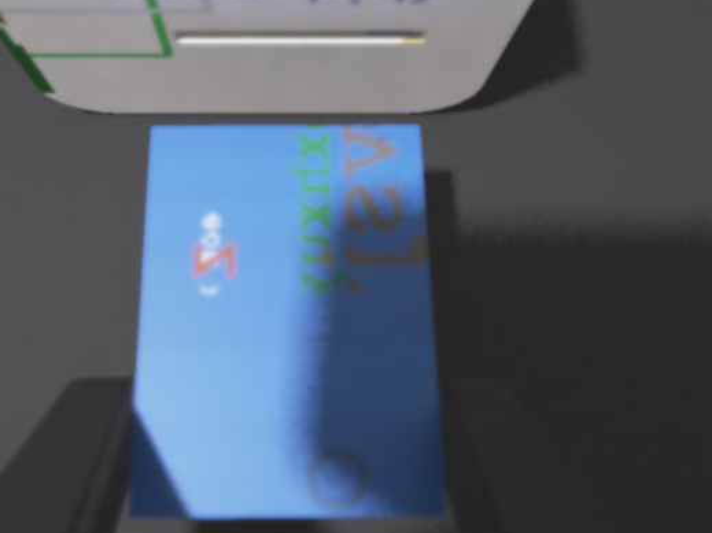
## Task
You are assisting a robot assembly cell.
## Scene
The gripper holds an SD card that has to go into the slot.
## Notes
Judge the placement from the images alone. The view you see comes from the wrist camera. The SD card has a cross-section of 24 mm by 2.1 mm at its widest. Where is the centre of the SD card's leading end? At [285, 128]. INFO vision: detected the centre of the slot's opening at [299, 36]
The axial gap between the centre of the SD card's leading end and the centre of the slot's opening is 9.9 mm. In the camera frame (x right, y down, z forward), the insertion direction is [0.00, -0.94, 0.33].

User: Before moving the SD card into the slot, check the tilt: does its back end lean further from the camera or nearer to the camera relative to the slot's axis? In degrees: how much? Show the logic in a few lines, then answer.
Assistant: Leading end at [285, 128]
30 mm back along its center line: [287, 488]
If it were straight, that would be at [285, 487]
The difference has a component of 0.7 px nearer to the camera
At about 1.1 px/mm, that's 0.7 / 1.1 = 0.6 mm
Its back end leans asin(0.6 / 30) = 1° that way, so its leading end points further from the camera
So: nearer, 1°
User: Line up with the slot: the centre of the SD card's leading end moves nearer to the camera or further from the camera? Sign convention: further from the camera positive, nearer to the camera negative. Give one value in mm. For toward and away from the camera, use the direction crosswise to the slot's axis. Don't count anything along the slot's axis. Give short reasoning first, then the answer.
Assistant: Leading end at [285, 128], slot at [299, 36]
Gap along the axis ≈ 9.9 mm
Pushed straight in, it lands at [285, 31]
Its miss has a component of 5.5 px nearer to the camera
Scale that way ≈ 4.8 px/mm
Offset = 5.5 / 4.8 = 1.1 mm
So: 1.1
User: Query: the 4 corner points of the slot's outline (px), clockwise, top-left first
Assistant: [171, 30], [427, 30], [423, 42], [174, 42]
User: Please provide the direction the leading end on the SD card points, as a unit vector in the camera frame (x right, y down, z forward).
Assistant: [-0.01, -0.94, 0.35]
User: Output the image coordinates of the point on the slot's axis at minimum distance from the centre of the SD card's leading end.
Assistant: [299, 133]
